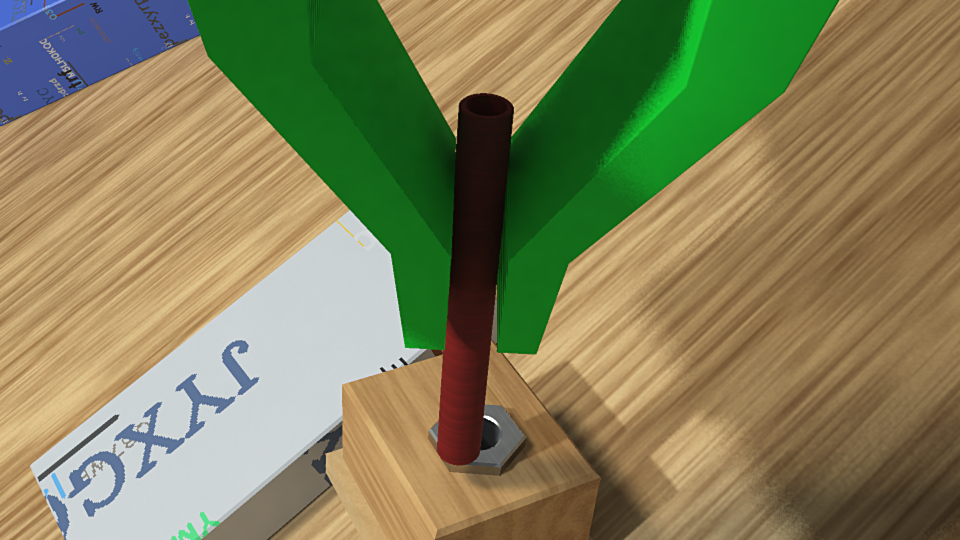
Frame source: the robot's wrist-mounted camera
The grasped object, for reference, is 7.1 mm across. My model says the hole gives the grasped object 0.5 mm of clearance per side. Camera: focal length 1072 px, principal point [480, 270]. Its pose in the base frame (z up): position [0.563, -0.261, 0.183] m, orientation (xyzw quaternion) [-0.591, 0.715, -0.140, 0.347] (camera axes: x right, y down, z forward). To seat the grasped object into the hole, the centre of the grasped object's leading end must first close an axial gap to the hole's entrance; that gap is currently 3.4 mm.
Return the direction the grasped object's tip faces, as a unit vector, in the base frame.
[-0.19, 0.40, -0.90]

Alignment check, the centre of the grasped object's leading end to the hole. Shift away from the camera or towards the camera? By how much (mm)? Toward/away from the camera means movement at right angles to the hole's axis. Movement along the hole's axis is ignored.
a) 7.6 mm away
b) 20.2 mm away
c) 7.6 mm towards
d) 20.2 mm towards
a

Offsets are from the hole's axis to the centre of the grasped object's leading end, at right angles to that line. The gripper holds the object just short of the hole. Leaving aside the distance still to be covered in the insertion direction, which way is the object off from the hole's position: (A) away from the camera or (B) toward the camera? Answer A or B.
B

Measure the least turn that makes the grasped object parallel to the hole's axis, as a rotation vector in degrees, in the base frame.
[0, 0, 0]

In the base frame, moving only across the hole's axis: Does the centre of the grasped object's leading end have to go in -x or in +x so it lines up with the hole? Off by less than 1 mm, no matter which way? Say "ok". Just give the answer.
+x

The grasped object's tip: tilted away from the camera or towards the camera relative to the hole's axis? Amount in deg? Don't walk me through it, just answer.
0.2° away

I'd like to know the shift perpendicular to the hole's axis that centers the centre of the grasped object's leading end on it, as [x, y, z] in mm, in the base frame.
[7.0, -3.0, -2.9]

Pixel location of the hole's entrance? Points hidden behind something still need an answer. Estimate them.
[477, 432]

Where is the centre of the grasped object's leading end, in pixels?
[458, 449]

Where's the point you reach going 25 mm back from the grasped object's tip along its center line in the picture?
[468, 333]

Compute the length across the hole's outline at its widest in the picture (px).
47

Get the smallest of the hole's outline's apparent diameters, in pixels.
34

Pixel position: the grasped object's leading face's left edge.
[436, 447]

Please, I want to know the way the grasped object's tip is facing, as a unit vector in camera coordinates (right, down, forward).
[-0.07, 0.79, 0.60]

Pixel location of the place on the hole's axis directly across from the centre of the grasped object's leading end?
[479, 417]

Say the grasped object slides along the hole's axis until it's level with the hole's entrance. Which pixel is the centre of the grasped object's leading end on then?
[457, 463]
